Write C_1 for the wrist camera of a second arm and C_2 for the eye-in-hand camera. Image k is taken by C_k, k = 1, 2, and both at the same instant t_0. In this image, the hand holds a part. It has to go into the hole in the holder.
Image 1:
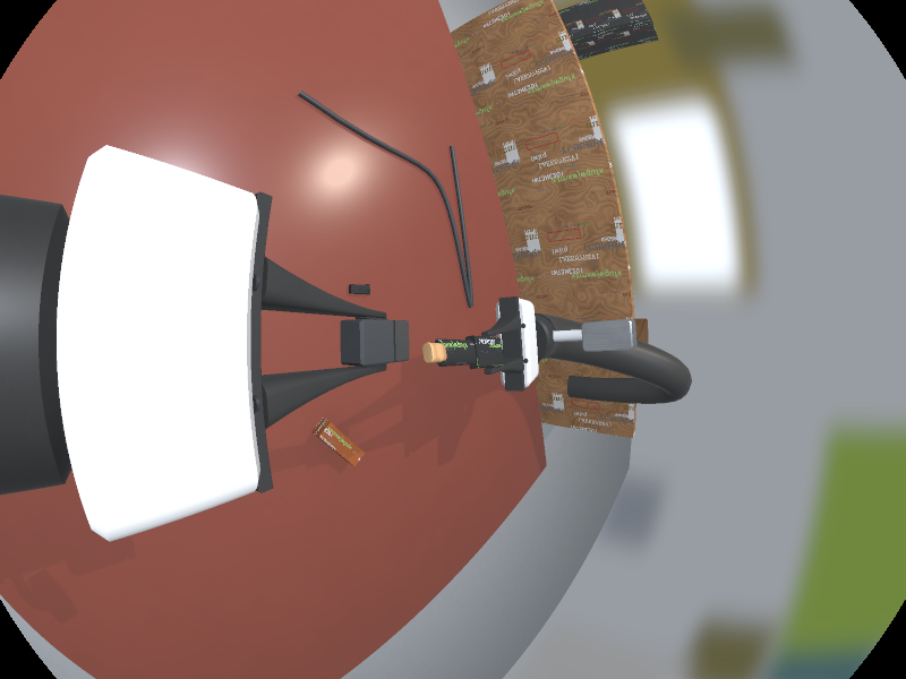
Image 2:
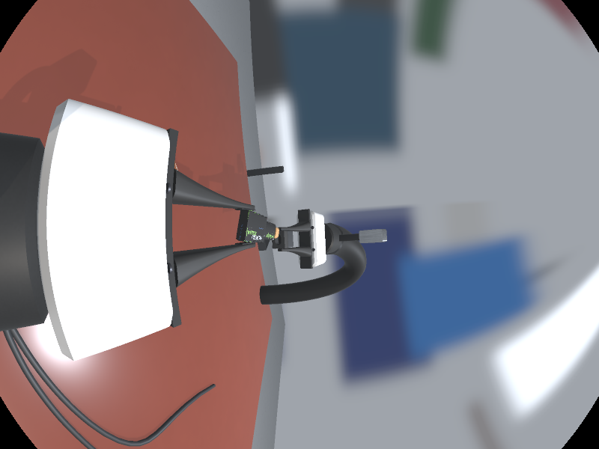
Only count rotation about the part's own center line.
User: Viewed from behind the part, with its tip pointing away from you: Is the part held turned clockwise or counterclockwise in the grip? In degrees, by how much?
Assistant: Clockwise, 8.3°
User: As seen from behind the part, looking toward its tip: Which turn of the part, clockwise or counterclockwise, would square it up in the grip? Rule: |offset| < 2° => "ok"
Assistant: Counterclockwise
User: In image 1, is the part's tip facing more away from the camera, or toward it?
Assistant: Toward
